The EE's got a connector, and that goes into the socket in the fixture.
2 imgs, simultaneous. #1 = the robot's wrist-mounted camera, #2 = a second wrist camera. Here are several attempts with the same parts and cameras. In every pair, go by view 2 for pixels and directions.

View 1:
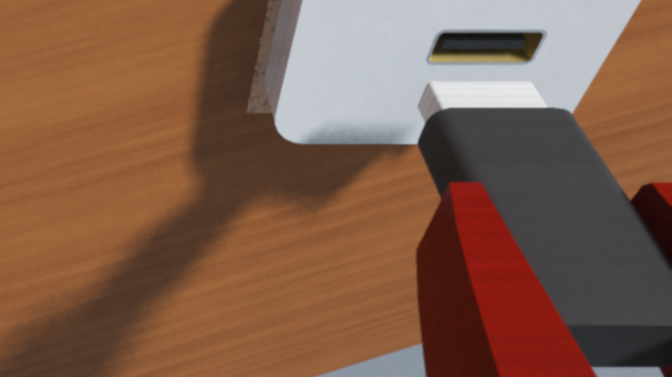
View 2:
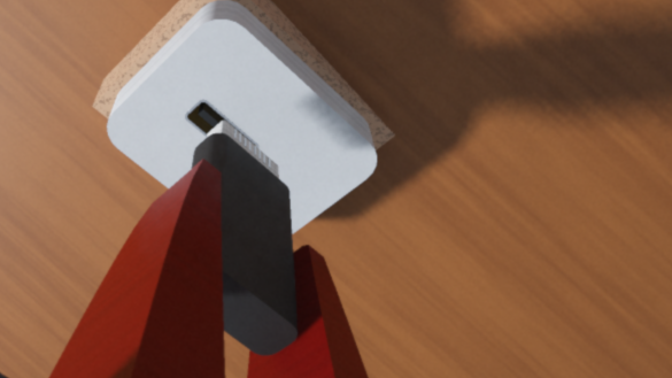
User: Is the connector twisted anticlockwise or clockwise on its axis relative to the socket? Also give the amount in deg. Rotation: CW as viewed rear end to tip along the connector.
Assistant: 0.2 degrees clockwise

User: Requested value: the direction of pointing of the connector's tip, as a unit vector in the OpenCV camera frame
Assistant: [0.08, -0.52, 0.85]

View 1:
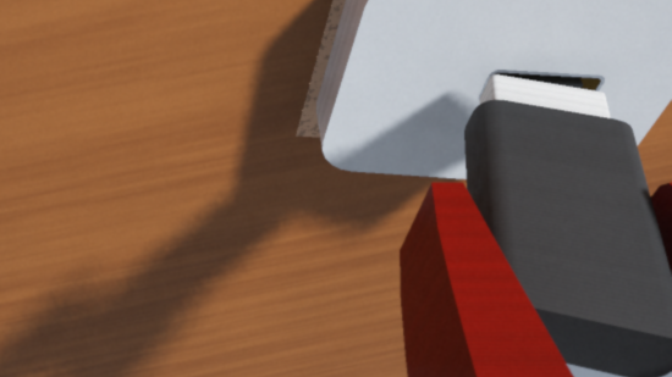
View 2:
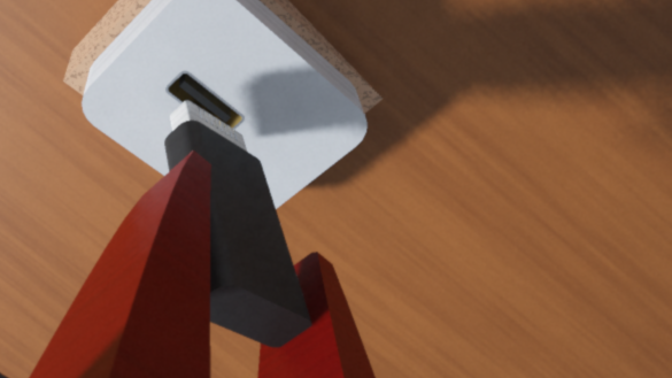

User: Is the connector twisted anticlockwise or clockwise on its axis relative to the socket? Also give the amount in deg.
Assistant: 0.0 degrees

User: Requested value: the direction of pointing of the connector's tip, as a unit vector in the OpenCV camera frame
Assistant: [-0.15, -0.66, 0.74]
